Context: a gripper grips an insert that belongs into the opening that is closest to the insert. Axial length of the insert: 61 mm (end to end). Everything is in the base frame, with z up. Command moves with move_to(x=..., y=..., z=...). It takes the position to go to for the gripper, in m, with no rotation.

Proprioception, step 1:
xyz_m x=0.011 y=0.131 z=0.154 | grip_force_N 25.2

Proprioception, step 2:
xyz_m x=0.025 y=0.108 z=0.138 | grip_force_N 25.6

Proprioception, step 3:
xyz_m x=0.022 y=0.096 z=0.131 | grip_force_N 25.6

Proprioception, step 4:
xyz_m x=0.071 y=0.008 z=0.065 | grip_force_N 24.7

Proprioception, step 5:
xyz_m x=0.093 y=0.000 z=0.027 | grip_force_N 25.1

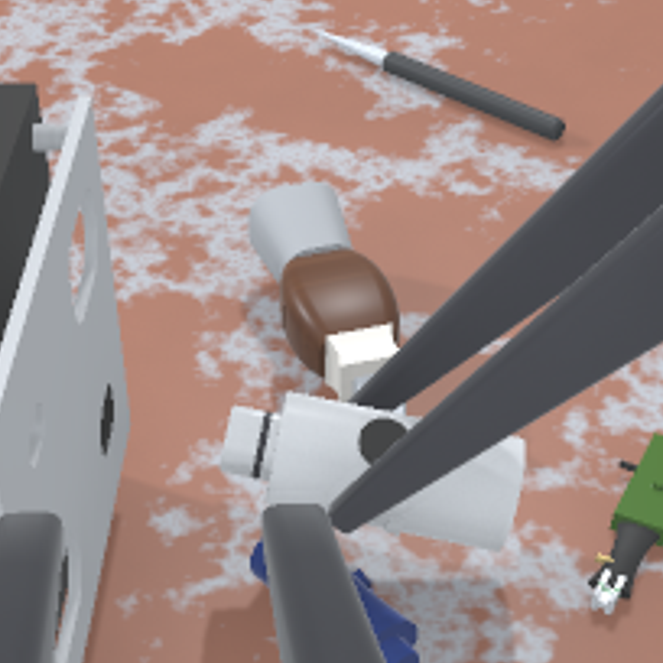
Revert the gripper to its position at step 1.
move_to(x=0.011, y=0.131, z=0.154)
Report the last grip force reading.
25.1 N
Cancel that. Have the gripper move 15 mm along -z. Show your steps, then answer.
Now at x=0.093 y=0.000 z=0.027
Move by x=0.000 y=0.000 z=-0.015
x: 0.093 + 0.000 = 0.093
y: 0.000 + 0.000 = 0.000
z: 0.027 - 0.015 = 0.012
Answer: move_to(x=0.093, y=0.000, z=0.012)
